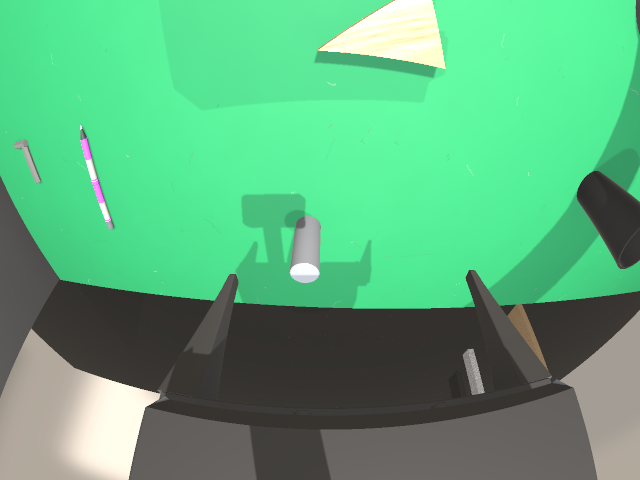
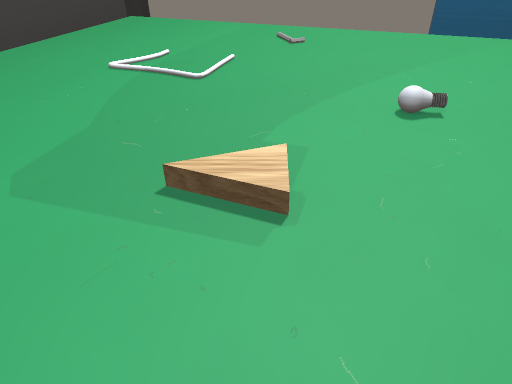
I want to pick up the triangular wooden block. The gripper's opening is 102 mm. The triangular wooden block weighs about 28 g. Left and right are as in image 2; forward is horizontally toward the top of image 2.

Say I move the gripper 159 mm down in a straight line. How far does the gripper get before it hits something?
About 146 mm
